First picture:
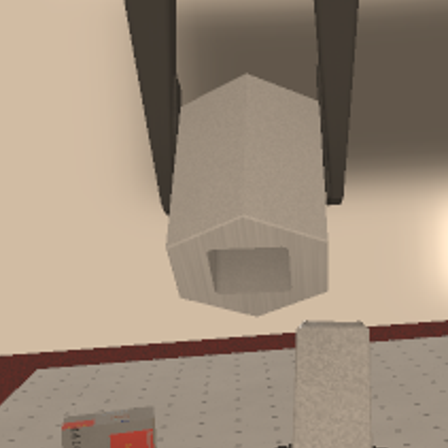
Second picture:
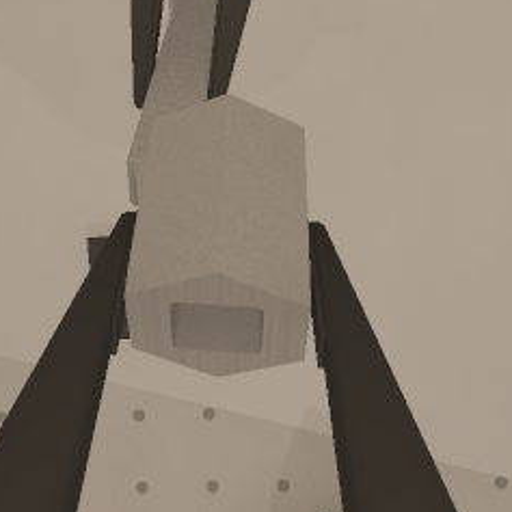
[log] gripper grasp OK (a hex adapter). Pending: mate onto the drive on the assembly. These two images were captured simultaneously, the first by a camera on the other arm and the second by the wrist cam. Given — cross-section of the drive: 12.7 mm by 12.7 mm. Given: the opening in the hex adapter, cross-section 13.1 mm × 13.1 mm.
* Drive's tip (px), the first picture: x=332, y=331
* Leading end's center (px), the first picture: x=250, y=271
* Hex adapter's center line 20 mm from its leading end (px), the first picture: x=252, y=180
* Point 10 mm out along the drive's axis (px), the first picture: x=333, y=282
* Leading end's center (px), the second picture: x=228, y=150
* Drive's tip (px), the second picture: x=158, y=192
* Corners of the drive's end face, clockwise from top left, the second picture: x=130, y=170, x=184, y=176, x=185, y=213, x=133, y=207
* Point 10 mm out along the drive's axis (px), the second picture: x=147, y=235
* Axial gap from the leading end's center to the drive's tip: 3.1 mm
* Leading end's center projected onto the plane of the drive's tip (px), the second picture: x=230, y=137
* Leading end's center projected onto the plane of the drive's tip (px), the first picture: x=249, y=288

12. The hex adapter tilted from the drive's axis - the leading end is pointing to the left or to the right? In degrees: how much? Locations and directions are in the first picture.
3 degrees right

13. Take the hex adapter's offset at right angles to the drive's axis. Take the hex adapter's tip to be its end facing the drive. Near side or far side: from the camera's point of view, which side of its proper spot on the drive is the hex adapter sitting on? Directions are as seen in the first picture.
Near side

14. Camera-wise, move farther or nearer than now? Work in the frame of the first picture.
Farther

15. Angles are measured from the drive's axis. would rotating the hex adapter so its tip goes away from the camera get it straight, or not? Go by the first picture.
yes

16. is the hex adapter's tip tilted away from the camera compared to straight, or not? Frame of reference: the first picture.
no

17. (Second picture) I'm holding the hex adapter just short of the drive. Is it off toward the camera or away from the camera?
It's off toward the camera.
